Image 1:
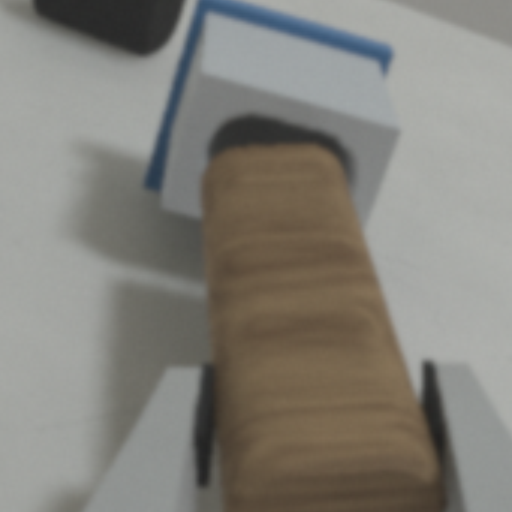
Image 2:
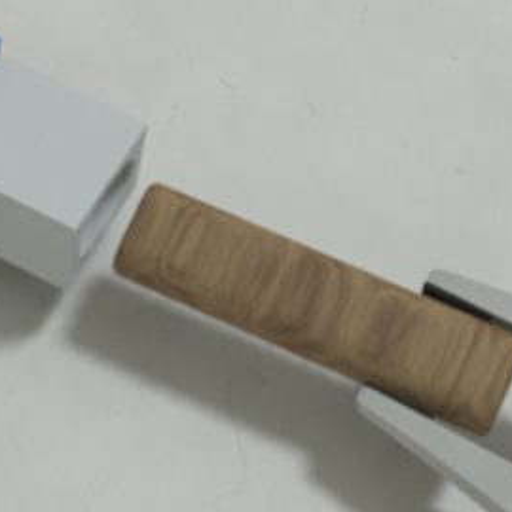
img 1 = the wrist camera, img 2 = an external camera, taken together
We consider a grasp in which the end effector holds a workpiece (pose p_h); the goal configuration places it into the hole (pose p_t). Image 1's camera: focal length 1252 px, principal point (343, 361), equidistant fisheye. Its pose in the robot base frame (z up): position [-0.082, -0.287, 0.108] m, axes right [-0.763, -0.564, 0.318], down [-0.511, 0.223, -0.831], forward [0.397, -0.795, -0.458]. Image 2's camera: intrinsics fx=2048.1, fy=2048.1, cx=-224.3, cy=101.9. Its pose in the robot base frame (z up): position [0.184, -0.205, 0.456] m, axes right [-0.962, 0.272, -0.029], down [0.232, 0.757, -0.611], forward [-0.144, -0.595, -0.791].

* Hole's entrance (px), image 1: (279, 168)
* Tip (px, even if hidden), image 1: (271, 182)
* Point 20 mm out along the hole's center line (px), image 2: (178, 242)

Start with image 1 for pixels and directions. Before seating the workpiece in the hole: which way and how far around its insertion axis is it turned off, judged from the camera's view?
counterclockwise 19°

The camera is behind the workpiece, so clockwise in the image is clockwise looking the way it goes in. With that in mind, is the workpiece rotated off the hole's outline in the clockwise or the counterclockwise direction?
It's rotated off in the counterclockwise direction.
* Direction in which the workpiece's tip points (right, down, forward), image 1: [-0.13, -0.52, 0.85]
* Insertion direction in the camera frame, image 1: [-0.07, -0.50, 0.86]

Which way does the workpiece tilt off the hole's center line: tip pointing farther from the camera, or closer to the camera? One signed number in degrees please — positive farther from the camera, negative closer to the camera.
-1

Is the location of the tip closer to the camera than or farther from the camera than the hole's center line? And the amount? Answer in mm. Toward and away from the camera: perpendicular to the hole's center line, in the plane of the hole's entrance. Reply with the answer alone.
0.6 mm closer
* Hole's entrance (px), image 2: (106, 207)

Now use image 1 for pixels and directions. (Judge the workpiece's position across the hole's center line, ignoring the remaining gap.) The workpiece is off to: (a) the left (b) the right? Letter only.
a

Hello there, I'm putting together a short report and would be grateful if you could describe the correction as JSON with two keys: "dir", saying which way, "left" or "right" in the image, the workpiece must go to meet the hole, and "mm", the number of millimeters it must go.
{"dir": "right", "mm": 1.6}
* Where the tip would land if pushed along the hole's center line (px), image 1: (270, 166)
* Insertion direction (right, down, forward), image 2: [-0.84, -0.42, 0.35]
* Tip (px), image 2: (132, 226)
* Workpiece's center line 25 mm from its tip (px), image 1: (283, 243)
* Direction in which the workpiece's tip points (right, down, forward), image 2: [-0.87, -0.38, 0.32]
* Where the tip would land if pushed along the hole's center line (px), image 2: (103, 212)
